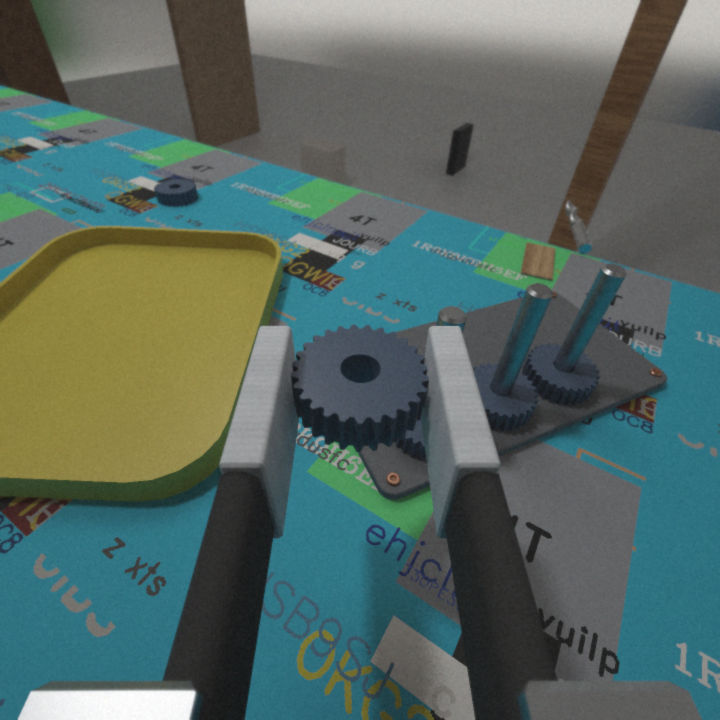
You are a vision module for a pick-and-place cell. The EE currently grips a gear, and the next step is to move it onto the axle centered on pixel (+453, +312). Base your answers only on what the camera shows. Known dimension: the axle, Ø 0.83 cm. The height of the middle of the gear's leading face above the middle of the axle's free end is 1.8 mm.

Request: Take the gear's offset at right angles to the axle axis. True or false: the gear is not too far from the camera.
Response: True
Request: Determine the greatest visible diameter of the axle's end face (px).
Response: 22
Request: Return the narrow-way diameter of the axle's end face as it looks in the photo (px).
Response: 12
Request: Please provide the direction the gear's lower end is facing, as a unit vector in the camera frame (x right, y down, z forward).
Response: [-0.04, 0.72, 0.69]
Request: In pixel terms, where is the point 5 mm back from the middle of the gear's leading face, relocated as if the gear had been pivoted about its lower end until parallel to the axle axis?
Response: (359, 382)
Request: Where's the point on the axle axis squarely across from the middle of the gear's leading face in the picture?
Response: (454, 307)
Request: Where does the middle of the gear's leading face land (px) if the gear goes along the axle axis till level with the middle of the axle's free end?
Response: (358, 402)
